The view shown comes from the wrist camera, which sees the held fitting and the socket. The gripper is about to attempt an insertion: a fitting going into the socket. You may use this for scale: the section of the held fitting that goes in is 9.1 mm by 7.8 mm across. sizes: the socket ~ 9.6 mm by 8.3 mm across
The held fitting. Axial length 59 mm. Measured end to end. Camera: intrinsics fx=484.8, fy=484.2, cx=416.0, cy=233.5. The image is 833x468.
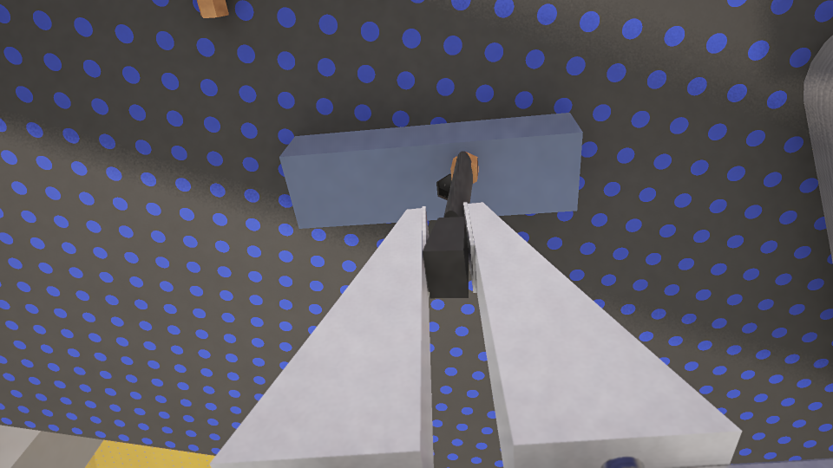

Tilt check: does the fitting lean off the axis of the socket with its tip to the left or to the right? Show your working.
Tip at (466, 163)
50 mm back along its center line: (450, 251)
If it were straight, that would be at (471, 249)
The difference has a component of 21.2 px to the left
At about 4.23 px/mm, that's 21.2 / 4.23 = 5.0 mm
Its rear end leans asin(5.0 / 50) = 6° that way, so its tip points to the right
Answer: Right
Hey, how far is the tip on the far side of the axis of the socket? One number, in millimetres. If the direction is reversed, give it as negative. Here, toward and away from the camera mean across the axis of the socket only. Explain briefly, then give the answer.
Tip at (466, 163), socket at (450, 188)
Gap along the axis ≈ 0.5 mm
Pushed straight in, it lands at (465, 163)
Its miss has a component of 24.8 px nearer to the camera
Scale that way ≈ 2.76 px/mm
Offset = 24.8 / 2.76 = 9.0 mm
Answer: -9.0
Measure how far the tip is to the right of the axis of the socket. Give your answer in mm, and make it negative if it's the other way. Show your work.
Tip at (466, 163), socket at (450, 188)
Gap along the axis ≈ 0.5 mm
Pushed straight in, it lands at (465, 163)
Its miss has a component of 15.8 px to the right
Scale that way ≈ 3.04 px/mm
Offset = 15.8 / 3.04 = 5.2 mm
Answer: 5.2
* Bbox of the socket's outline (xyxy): [438, 176, 463, 200]
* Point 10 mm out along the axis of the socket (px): (450, 202)
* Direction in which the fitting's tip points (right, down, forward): [0.16, -0.54, 0.83]
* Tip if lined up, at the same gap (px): (450, 189)
